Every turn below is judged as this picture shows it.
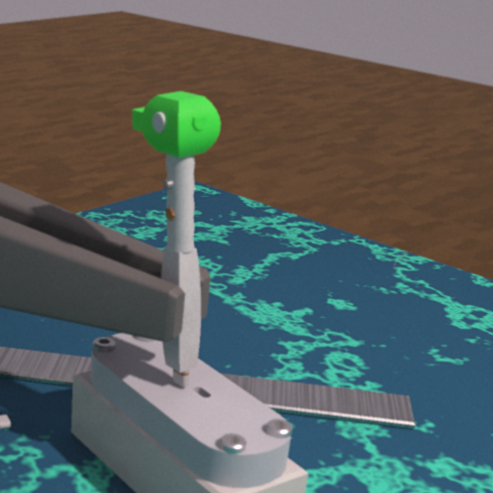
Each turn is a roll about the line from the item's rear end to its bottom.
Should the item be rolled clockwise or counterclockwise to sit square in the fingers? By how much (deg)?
23 degrees counterclockwise
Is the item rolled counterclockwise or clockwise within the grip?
Clockwise
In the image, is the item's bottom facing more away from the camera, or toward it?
Away
